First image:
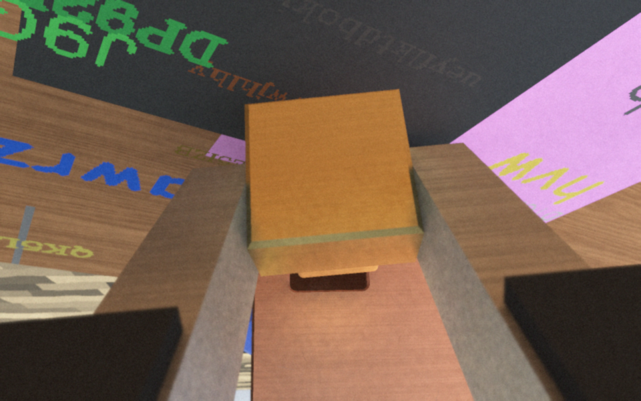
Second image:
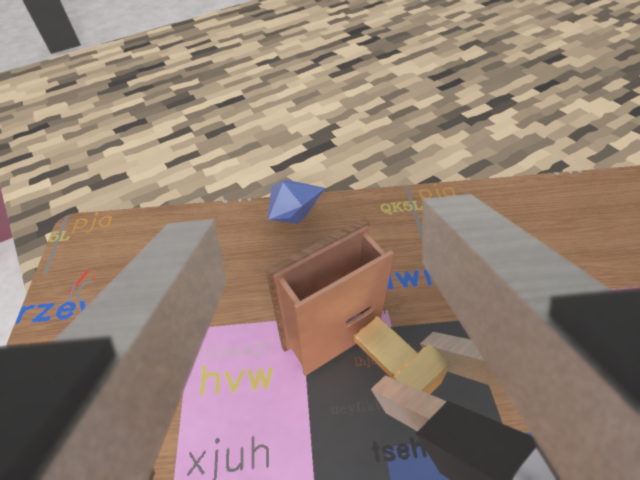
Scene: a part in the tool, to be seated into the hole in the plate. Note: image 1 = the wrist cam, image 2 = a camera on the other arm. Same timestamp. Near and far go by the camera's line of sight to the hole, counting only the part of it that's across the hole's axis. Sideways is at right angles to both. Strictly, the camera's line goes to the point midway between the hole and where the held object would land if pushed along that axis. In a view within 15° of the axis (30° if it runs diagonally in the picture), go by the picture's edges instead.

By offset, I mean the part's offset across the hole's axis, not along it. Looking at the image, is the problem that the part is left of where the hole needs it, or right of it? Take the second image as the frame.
It's left of it.
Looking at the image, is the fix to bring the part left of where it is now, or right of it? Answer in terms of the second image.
The fix is to bring it right.
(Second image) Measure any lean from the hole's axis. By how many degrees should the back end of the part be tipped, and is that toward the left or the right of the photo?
7°, toward the left.
